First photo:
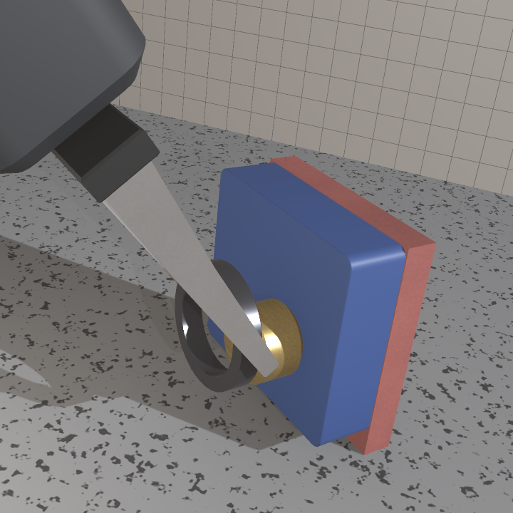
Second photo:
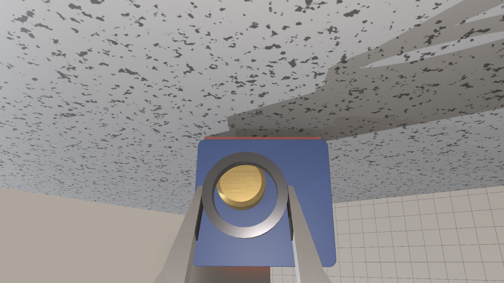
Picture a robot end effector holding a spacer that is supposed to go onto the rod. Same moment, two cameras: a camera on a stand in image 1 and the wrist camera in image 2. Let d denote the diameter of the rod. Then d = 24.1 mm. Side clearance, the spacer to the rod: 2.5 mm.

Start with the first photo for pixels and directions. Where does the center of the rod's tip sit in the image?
(240, 346)
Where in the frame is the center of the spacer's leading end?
(226, 322)
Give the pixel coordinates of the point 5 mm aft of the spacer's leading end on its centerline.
(211, 326)
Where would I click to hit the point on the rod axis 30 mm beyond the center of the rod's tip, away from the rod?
(148, 371)
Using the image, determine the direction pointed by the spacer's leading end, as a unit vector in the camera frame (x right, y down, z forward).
[0.83, -0.15, 0.54]
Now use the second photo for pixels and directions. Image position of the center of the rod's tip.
(240, 180)
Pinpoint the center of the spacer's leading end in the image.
(245, 195)
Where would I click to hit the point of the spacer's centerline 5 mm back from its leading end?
(244, 193)
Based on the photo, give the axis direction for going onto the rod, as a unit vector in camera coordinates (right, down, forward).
[0.01, 0.34, 0.94]
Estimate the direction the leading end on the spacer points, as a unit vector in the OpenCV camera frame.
[0.04, 0.32, 0.95]
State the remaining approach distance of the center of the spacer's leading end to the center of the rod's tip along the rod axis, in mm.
4.1 mm
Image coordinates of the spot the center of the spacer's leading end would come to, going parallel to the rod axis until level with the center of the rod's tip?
(245, 197)
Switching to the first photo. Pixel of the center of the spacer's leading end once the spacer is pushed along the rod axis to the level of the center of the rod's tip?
(238, 319)
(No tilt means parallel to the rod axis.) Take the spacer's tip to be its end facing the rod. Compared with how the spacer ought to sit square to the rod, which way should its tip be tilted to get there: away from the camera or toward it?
Toward it
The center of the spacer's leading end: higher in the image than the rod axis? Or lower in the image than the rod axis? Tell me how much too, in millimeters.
7.9 mm higher
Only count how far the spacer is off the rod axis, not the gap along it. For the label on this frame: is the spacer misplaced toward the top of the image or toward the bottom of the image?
Top
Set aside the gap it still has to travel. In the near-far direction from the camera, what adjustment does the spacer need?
Move it farther from the camera.
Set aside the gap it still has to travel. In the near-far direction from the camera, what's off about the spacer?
It's too near the camera.
